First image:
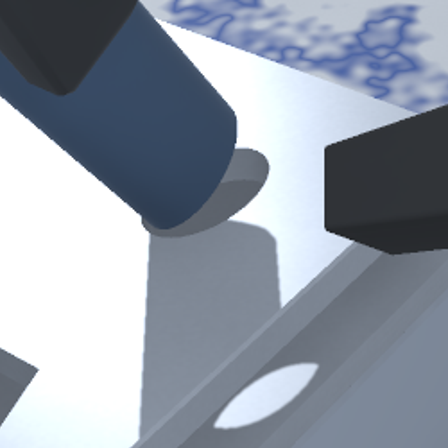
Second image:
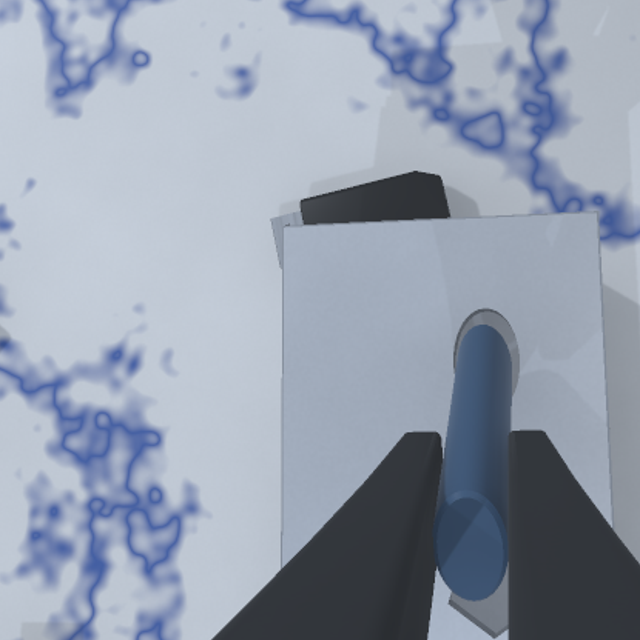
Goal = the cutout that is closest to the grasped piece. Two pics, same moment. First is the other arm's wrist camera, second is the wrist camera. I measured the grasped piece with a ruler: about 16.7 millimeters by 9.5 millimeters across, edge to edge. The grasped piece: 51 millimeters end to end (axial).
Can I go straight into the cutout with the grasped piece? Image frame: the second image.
No. Swing the grasped piece's rear end 30 degrees toward the top of the picture, pivoting on its tip. Shift the grasped piece 1.2 mm toward the top of the picture. Then slide it straight in.

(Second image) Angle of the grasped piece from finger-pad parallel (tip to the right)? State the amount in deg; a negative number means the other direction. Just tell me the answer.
1

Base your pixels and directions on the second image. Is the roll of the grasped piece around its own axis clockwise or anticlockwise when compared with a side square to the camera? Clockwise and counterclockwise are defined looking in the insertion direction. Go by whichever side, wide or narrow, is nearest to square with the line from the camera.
Anticlockwise
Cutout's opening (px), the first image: (205, 191)
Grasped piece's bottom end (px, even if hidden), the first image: (193, 168)
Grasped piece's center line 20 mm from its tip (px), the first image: (102, 77)
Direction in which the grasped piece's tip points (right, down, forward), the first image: [0.33, 0.24, 0.91]
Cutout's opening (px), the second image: (486, 361)
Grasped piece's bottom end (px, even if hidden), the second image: (484, 366)
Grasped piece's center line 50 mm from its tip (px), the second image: (470, 543)
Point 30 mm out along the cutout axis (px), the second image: (473, 347)
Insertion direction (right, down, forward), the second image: [0.14, 0.16, 0.98]
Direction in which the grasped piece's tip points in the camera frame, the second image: [0.11, -0.36, 0.93]
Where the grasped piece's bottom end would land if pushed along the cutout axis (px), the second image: (486, 368)
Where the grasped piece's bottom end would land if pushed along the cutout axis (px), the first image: (198, 196)
